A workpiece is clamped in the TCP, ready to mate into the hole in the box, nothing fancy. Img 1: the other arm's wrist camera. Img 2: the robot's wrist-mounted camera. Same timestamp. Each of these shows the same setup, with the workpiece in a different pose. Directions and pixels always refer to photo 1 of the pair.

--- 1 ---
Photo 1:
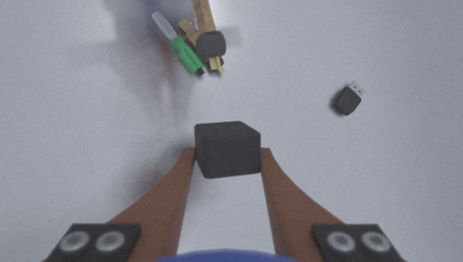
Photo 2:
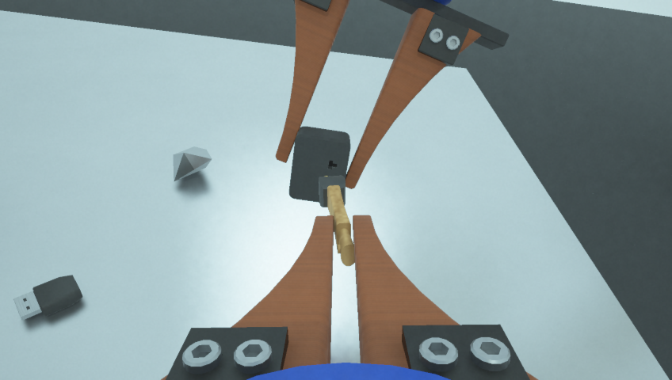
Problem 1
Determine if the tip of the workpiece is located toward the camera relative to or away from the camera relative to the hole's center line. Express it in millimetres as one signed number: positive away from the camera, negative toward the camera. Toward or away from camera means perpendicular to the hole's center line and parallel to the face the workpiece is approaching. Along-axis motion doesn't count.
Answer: -1.8
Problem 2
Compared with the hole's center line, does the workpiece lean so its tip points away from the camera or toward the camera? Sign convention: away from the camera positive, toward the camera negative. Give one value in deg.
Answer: -6
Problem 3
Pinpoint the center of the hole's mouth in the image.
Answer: (213, 130)
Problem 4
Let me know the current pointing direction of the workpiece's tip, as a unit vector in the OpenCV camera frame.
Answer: [0.22, 0.97, 0.12]

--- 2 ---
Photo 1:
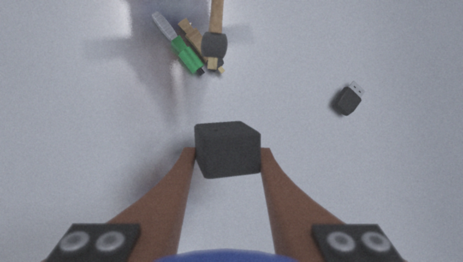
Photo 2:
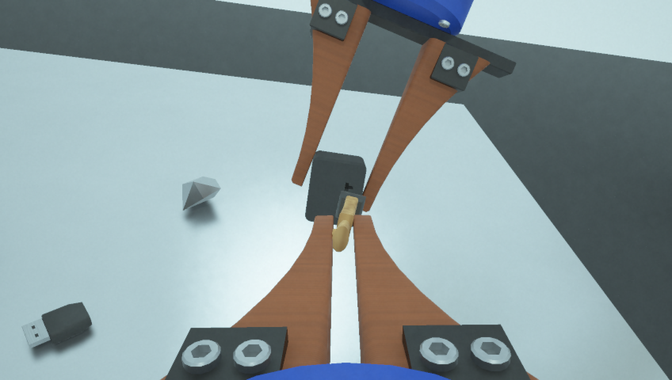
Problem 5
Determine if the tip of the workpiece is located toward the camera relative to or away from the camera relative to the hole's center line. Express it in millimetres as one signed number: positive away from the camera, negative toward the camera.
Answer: -1.6
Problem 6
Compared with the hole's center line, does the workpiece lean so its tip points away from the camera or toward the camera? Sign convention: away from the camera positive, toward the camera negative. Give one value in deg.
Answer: 1
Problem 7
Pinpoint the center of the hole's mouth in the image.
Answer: (213, 130)
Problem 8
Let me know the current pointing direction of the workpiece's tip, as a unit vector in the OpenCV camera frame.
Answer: [-0.10, 0.97, 0.22]
